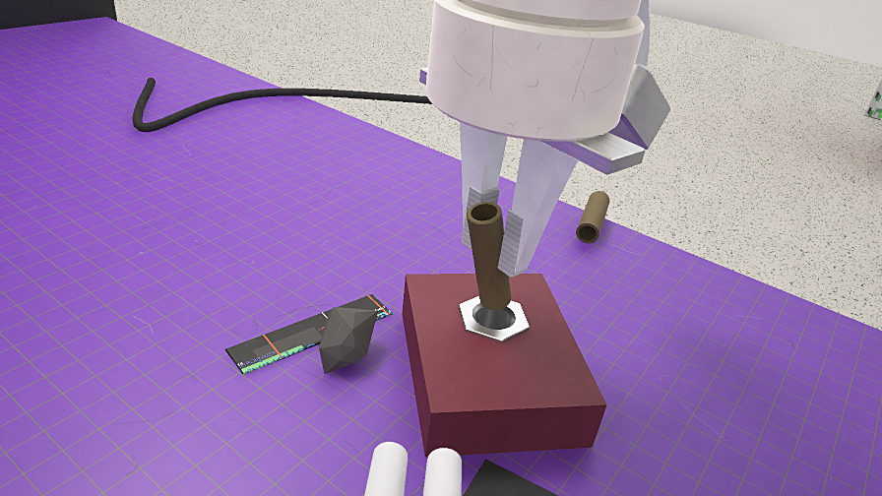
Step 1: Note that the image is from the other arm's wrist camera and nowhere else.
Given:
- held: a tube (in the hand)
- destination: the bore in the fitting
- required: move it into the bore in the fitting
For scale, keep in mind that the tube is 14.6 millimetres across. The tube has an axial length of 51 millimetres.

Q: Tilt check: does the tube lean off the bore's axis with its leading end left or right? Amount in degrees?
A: 12.4° right

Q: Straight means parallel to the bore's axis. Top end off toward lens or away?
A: toward

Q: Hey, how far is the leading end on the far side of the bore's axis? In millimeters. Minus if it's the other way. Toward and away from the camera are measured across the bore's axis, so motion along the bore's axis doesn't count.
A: +6.2

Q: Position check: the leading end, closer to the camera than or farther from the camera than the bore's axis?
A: Farther
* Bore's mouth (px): [493, 315]
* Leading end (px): [495, 298]
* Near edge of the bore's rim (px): [491, 326]
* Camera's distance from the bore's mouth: 29.1 cm
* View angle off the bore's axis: 52.4°
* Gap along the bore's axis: 4.9 mm
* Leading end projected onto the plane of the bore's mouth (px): [493, 306]
